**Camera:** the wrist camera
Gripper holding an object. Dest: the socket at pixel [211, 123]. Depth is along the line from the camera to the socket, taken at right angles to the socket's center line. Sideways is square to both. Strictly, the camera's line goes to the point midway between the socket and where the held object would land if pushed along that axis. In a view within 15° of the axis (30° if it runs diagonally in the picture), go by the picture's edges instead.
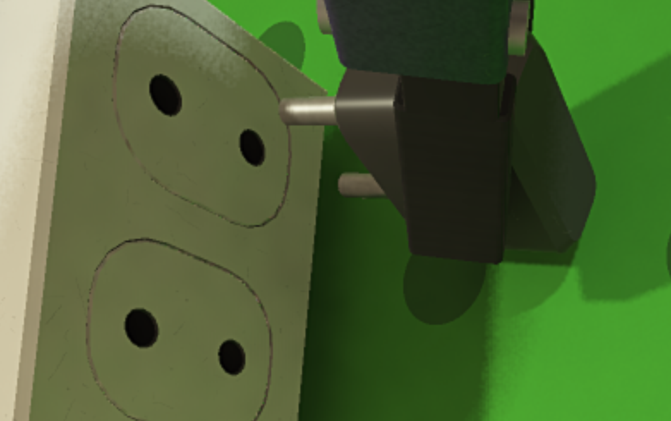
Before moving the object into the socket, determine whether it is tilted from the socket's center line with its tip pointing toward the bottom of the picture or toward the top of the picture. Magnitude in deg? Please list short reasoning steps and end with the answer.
Tip at [316, 150]
30 mm back along its center line: [456, 151]
If it were straight, that would be at [453, 114]
The difference has a component of 36.3 px toward the bottom of the picture
At about 6.69 px/mm, that's 36.3 / 6.69 = 5.4 mm
Its tail end leans asin(5.4 / 30) = 10° that way, so its tip points toward the top of the picture
Answer: 10° up
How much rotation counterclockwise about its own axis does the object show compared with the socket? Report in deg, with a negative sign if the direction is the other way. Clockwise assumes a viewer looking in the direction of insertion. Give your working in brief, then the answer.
Across its tip, its midline runs from [311, 160] to [320, 140]
Matched to the socket, that would run from [313, 161] to [318, 139]
So it's rolled about 15° clockwise
Answer: -15
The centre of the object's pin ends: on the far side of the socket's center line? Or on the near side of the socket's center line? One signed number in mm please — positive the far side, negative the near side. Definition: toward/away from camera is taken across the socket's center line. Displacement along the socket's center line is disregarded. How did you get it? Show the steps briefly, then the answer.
Tip at [316, 150], socket at [211, 123]
Gap along the axis ≈ 11.9 mm
Pushed straight in, it lands at [269, 162]
Its miss has a component of 41.6 px to the far side
Scale that way ≈ 3.87 px/mm
Offset = 41.6 / 3.87 = 10.7 mm
Answer: 10.7
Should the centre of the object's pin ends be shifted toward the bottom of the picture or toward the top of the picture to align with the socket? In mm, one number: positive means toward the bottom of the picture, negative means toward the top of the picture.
-8.8
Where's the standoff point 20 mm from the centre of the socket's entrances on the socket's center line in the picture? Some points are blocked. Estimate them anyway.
[294, 96]
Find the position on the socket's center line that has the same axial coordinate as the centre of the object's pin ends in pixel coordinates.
[259, 107]
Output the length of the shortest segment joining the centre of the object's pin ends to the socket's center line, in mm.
13.9
